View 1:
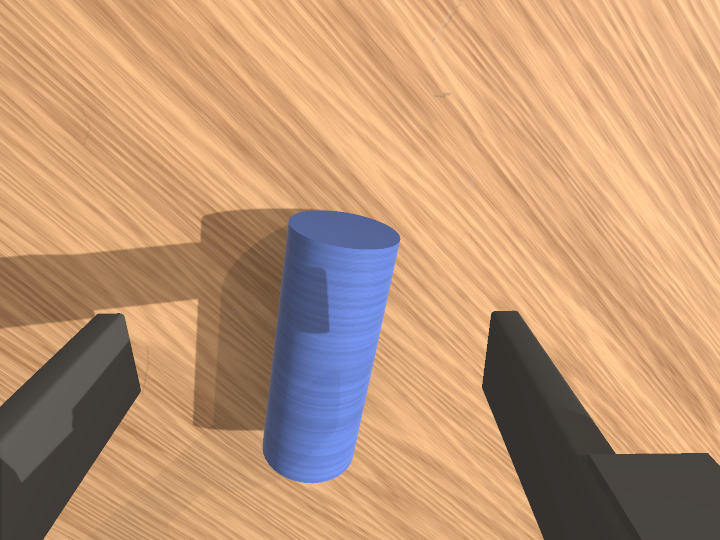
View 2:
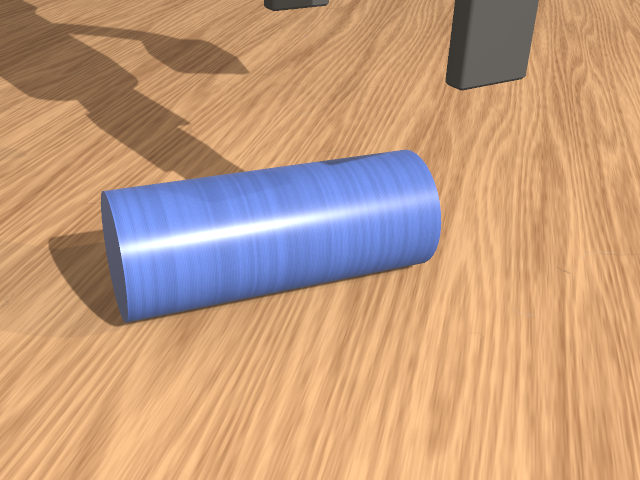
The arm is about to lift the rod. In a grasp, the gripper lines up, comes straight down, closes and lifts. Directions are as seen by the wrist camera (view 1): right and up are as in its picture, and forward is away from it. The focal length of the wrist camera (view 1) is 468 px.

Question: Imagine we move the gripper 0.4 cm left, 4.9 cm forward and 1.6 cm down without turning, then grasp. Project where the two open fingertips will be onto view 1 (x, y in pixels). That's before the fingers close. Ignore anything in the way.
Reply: [193, 375] and [435, 373]

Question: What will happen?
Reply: It slips out of the fingers as they lift.
